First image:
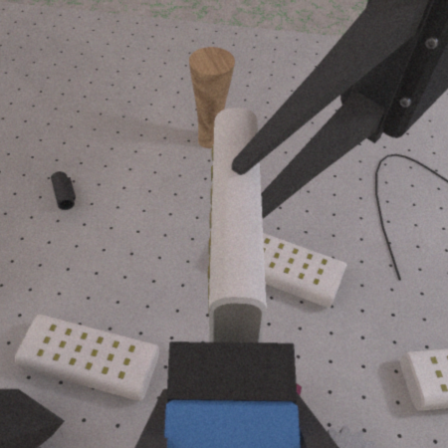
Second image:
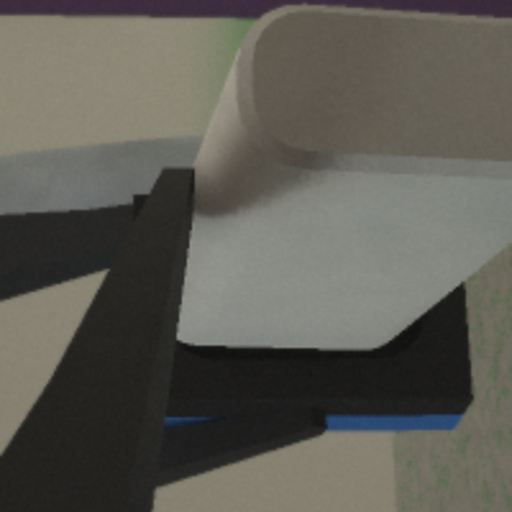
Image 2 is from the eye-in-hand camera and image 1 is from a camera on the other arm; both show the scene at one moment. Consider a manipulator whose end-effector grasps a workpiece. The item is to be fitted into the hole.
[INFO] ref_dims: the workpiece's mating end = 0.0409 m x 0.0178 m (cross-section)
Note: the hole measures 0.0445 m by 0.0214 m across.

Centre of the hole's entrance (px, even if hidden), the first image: (229, 369)
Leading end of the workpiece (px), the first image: (236, 334)
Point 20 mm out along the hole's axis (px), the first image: (229, 311)
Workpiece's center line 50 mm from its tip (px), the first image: (235, 221)
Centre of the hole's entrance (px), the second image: (296, 293)
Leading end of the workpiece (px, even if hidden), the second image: (279, 291)
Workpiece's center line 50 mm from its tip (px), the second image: (345, 205)
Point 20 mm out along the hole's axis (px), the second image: (296, 263)
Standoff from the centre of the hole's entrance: 11 mm
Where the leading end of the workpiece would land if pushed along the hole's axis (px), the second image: (280, 306)
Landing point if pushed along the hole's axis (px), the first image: (236, 367)
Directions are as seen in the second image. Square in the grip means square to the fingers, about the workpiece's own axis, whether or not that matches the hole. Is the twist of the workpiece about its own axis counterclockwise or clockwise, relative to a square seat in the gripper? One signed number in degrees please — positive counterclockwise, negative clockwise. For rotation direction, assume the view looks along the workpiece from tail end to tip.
0
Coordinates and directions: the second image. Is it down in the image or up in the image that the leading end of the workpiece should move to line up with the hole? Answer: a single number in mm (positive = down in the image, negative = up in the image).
-2
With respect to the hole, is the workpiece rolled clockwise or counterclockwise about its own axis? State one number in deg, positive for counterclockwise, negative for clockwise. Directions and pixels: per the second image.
0
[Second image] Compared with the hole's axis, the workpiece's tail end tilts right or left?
Right
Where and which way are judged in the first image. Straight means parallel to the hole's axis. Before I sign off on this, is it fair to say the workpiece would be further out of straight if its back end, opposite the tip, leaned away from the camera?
Yes
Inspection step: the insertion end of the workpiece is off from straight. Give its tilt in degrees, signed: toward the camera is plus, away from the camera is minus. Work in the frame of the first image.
11°
